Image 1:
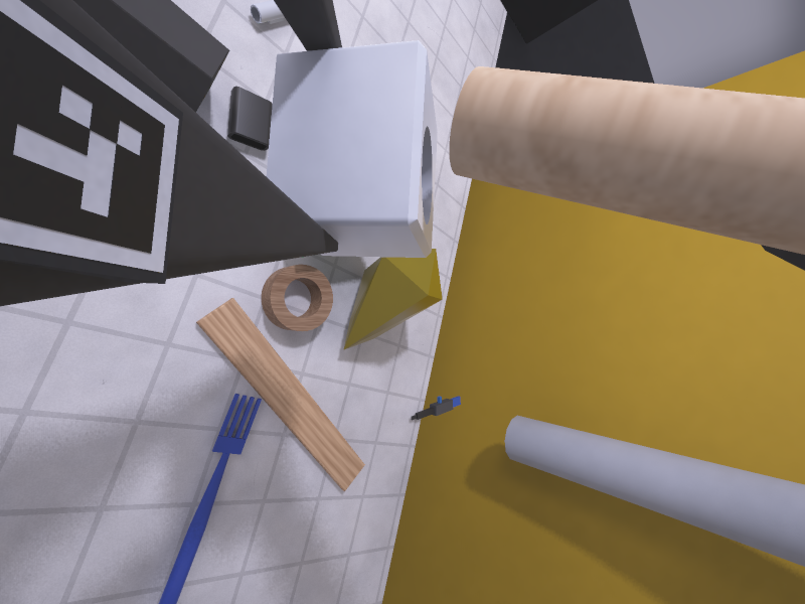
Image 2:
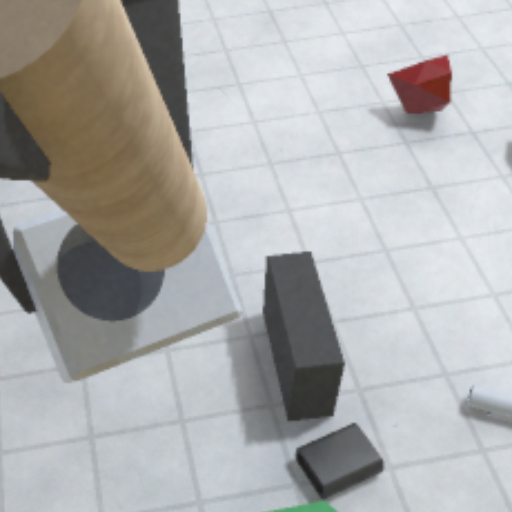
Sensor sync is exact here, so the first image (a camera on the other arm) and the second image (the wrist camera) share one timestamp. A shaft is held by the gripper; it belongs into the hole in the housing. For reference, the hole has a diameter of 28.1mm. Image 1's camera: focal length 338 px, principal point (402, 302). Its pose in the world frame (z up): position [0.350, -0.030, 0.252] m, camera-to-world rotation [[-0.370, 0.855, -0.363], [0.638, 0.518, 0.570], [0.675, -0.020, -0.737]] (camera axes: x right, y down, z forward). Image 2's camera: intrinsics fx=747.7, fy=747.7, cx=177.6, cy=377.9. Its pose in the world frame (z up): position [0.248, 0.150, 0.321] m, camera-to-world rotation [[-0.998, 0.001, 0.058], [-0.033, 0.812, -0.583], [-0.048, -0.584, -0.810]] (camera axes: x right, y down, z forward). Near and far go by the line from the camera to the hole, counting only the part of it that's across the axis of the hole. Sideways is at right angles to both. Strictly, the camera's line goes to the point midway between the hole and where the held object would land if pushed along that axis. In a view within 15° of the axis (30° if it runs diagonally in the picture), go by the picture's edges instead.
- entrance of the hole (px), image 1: (427, 177)
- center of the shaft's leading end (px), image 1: (469, 124)
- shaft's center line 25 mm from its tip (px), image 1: (561, 140)
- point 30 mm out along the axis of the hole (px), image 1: (530, 175)
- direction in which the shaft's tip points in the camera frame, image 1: [-0.86, -0.35, 0.36]
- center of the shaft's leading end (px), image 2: (152, 216)
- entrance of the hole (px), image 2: (111, 267)
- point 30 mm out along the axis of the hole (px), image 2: (127, 244)
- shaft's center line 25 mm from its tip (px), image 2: (128, 183)
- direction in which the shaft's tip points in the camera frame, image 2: [0.17, 0.07, 0.98]
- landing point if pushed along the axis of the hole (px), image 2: (144, 227)
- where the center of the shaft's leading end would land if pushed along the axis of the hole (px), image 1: (427, 126)
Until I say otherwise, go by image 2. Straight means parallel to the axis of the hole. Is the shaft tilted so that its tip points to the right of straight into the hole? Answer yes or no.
yes
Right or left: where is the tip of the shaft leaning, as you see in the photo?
right
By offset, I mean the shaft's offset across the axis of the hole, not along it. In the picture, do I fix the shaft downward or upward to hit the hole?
Fix it downward in the picture.
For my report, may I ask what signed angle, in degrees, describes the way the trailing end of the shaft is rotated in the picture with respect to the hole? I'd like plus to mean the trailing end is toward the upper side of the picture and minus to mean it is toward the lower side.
+3°
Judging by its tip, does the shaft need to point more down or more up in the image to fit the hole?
up
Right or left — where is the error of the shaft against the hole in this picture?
Right
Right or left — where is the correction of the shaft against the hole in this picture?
Left
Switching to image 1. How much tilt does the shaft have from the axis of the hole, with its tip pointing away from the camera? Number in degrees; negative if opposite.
18
